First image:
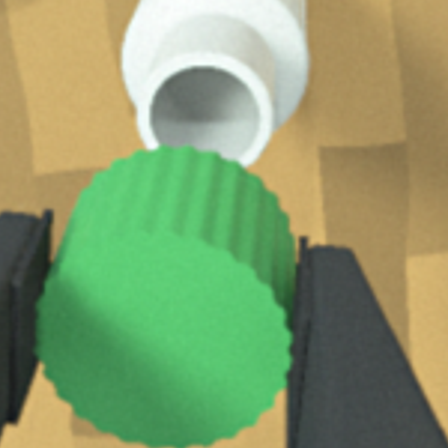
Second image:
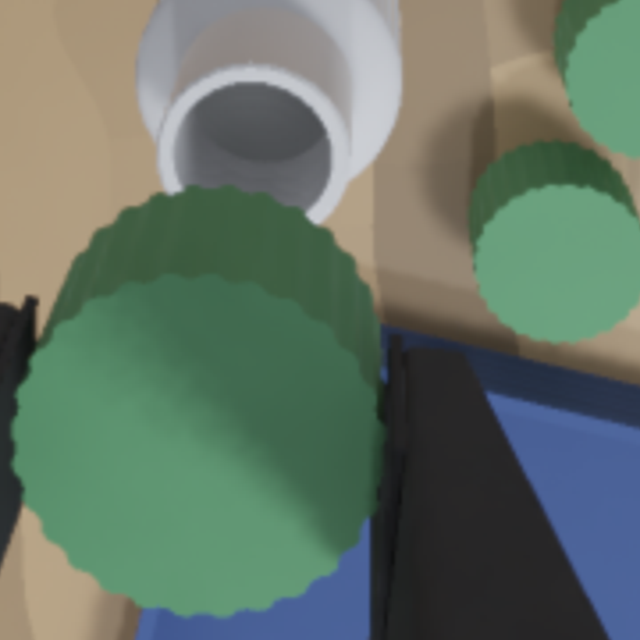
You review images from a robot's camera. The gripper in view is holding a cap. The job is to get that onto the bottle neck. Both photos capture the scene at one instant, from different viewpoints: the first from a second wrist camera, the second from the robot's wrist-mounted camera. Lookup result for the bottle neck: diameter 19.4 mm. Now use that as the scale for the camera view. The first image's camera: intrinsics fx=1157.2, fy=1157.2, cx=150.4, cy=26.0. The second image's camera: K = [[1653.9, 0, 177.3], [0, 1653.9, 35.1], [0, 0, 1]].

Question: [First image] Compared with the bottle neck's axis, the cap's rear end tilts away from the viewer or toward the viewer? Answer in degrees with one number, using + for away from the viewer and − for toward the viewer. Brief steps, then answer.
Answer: Leading end at (180, 247)
10 mm back along its center line: (170, 299)
If it were straight, that would be at (172, 294)
The difference has a component of 5.5 px away from the viewer
At about 8.6 px/mm, that's 5.5 / 8.6 = 0.6 mm
Its rear end leans asin(0.6 / 10) = 3° that way, so its leading end points toward the viewer
Answer: +3
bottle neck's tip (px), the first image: (204, 118)
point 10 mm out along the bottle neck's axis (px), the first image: (199, 146)
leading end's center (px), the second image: (215, 339)
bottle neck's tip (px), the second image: (252, 157)
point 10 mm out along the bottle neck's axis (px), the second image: (244, 196)
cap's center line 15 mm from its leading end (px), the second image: (200, 431)
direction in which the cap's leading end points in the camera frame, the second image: [0.09, -0.24, 0.97]
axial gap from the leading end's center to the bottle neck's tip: 38.1 mm
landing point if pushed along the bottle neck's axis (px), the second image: (251, 157)
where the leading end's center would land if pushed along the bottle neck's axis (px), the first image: (205, 118)
